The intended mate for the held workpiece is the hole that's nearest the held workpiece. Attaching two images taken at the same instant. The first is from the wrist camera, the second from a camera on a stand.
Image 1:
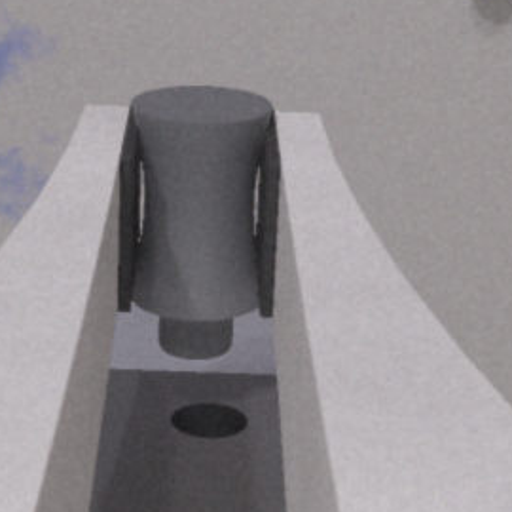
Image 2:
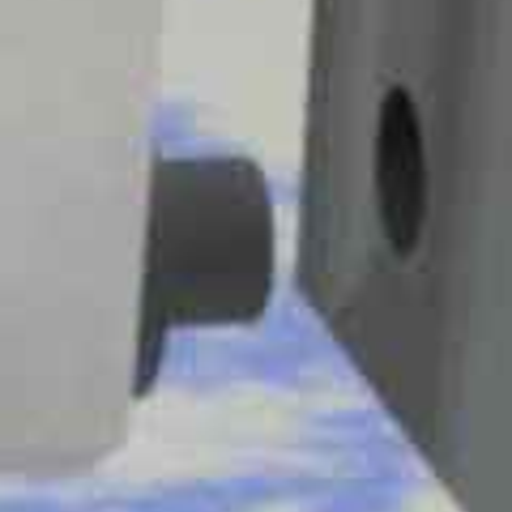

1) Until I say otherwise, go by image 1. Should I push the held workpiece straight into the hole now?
No. Move the held workpiece 1.9 mm to the right and 2.7 mm nearer to the camera. Then guide it straight in.
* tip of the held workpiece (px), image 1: (195, 345)
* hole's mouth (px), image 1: (209, 420)
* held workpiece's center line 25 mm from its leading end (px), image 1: (201, 136)
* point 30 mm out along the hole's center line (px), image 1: (218, 171)
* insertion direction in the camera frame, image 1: [-0.03, 0.95, 0.31]
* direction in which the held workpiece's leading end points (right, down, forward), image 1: [-0.02, 0.95, 0.31]
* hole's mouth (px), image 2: (400, 171)
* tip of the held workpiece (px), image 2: (253, 239)
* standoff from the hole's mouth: 8.1 mm
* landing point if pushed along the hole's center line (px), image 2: (407, 233)
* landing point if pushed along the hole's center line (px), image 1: (193, 409)
